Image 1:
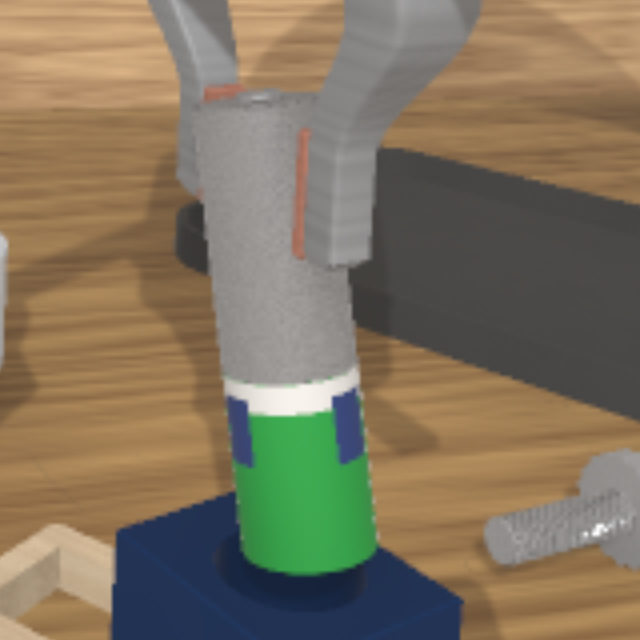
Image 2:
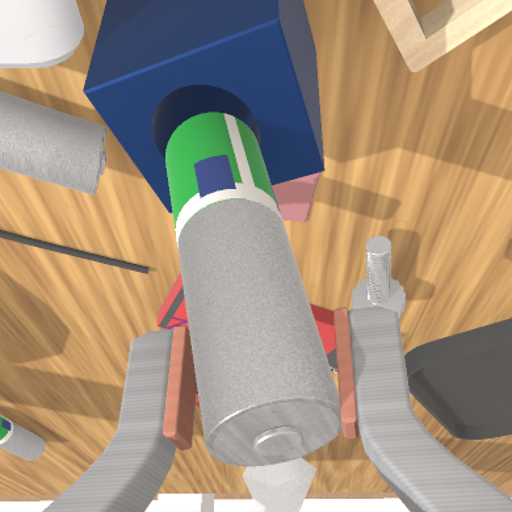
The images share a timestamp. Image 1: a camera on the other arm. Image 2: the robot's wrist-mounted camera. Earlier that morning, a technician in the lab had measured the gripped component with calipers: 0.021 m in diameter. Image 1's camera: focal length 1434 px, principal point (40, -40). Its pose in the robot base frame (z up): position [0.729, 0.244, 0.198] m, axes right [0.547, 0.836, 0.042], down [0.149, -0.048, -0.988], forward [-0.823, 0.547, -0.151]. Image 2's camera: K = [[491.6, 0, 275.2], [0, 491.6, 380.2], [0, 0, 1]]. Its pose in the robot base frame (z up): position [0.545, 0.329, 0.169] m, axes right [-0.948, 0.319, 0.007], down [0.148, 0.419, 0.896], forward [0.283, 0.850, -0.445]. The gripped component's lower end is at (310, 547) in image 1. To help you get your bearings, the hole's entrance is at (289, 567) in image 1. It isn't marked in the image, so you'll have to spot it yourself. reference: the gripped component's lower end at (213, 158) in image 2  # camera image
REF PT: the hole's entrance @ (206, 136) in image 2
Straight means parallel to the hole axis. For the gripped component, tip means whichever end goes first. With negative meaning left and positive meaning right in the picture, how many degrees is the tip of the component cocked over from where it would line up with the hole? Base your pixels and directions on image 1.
11°
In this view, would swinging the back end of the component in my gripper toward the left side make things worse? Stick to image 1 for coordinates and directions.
Yes
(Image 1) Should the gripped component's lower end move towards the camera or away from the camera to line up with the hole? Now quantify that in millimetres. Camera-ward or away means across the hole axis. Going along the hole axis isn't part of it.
towards, 2.7 mm
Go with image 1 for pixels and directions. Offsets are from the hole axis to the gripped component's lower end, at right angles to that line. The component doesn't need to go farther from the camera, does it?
No, it doesn't.
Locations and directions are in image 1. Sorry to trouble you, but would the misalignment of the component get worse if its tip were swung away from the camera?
No
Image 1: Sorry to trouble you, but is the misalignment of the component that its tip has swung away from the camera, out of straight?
No
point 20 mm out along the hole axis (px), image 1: (298, 445)
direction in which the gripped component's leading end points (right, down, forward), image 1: [0.11, 0.99, -0.01]
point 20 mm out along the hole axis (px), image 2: (201, 204)
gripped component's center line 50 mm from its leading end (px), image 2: (253, 332)
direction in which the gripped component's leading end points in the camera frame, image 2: [-0.20, -0.82, 0.53]
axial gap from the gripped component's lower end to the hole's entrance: 2.2 mm
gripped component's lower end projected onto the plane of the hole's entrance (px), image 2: (213, 151)
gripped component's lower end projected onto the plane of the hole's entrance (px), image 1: (308, 560)
